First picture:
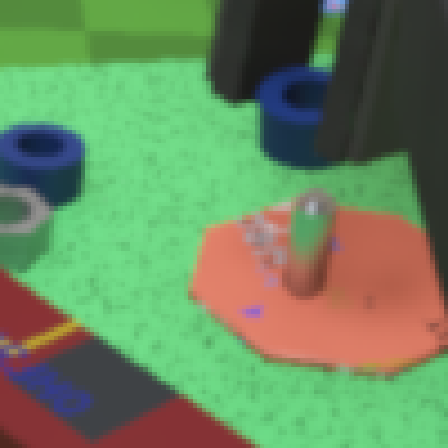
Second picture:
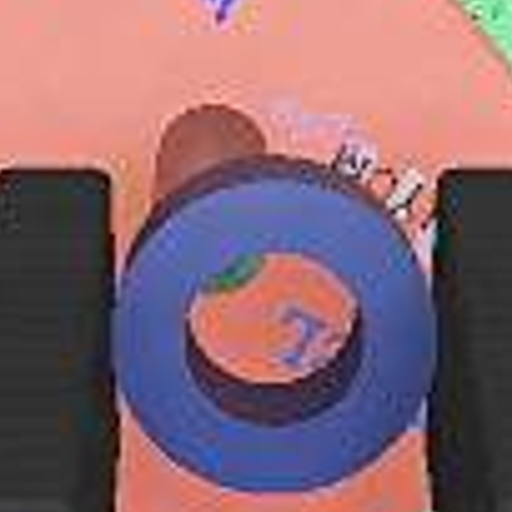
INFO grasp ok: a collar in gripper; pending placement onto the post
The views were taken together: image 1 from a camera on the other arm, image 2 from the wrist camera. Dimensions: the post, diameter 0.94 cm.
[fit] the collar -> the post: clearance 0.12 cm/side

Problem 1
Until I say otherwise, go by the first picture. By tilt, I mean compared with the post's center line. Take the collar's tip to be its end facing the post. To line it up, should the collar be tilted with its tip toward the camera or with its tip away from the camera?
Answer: Tilt it 6° with its tip toward the camera.
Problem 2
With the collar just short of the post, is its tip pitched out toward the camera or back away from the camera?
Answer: Back away from the camera
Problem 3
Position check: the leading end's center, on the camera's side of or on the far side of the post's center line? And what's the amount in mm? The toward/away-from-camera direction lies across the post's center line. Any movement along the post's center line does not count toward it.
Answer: 3.3 mm to the far side
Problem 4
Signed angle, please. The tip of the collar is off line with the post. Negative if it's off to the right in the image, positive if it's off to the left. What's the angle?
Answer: -6°
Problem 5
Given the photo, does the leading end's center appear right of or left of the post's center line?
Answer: Left
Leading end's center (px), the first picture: [309, 142]
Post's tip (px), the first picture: [317, 195]
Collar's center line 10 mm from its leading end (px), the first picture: [310, 101]
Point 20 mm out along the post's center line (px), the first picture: [329, 111]
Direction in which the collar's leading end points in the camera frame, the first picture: [0.04, 0.87, 0.49]
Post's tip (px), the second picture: [208, 247]
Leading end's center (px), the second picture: [271, 302]
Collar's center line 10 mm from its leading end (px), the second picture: [274, 334]
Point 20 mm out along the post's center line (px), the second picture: [204, 346]
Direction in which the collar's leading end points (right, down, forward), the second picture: [-0.01, -0.22, 0.98]
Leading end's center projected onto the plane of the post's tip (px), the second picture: [270, 253]
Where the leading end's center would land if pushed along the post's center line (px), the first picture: [303, 185]
